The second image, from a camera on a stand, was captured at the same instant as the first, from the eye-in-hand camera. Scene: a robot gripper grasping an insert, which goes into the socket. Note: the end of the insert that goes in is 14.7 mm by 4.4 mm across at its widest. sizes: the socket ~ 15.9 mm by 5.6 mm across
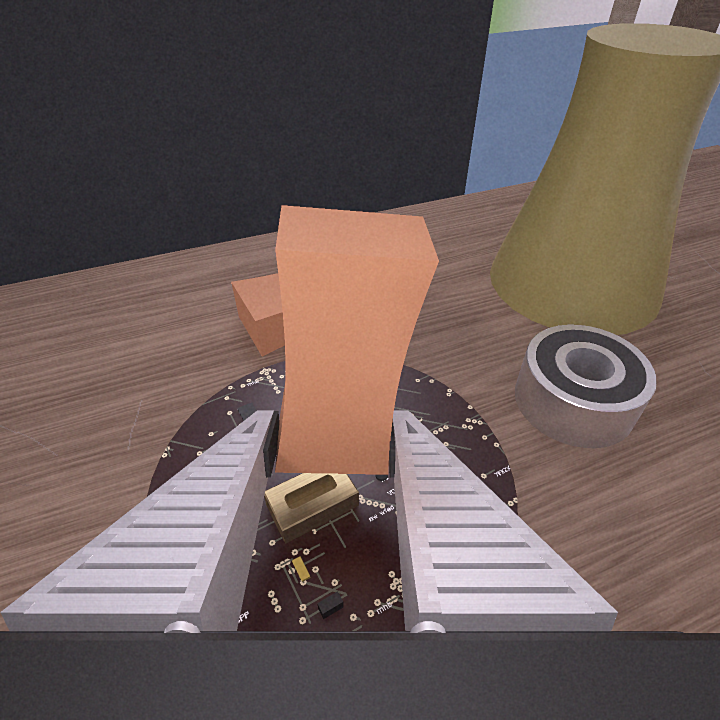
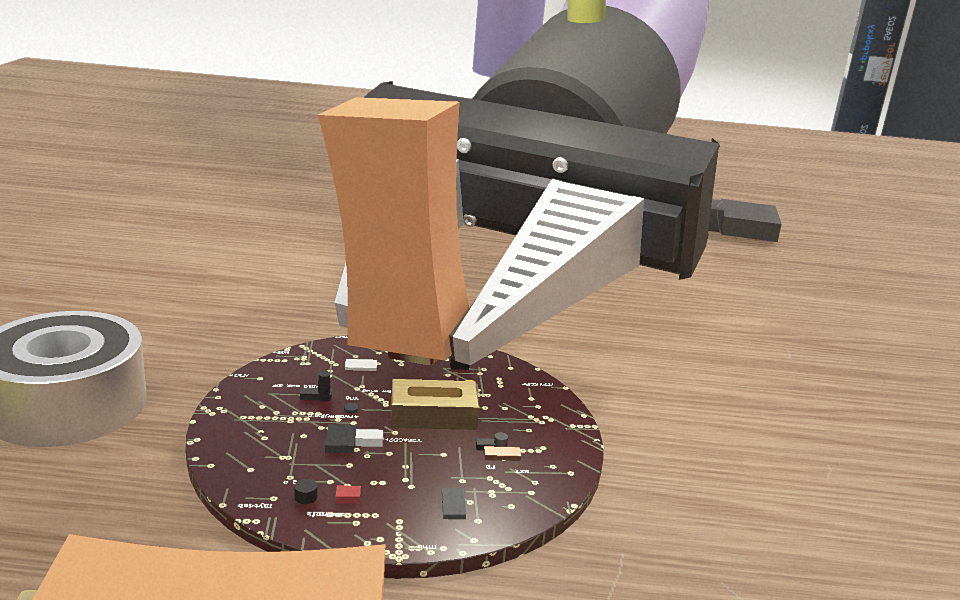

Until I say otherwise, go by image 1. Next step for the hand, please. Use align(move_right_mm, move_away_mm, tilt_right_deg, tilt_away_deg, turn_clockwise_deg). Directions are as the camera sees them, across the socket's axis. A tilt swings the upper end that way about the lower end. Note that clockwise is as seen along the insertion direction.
align(-6.4, -2.5, -7, -3, -27)

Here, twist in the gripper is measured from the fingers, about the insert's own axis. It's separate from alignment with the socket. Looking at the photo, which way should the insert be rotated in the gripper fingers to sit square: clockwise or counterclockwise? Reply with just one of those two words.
clockwise

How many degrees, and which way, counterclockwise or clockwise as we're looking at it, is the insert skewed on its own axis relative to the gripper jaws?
3 degrees counterclockwise
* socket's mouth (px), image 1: (310, 491)
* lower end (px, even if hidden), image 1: (329, 461)
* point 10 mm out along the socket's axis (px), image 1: (308, 472)
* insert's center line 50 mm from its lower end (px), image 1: (345, 321)
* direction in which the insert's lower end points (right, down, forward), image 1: [-0.11, 0.76, 0.64]
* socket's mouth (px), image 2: (435, 391)
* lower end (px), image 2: (413, 358)
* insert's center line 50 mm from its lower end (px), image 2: (397, 191)
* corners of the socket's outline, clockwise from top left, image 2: (407, 386), (462, 387), (463, 397), (407, 396)
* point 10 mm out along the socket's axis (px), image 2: (437, 361)
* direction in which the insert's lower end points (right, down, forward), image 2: [0.05, 0.90, 0.42]
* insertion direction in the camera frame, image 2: [-0.08, 0.91, 0.41]
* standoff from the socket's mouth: 10.7 mm
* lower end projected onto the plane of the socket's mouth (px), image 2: (411, 391)
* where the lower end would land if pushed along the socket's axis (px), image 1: (331, 481)

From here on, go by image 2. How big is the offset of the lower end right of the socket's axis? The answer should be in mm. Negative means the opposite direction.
-6.9

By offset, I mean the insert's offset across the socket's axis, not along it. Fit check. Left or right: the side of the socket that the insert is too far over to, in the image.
Left
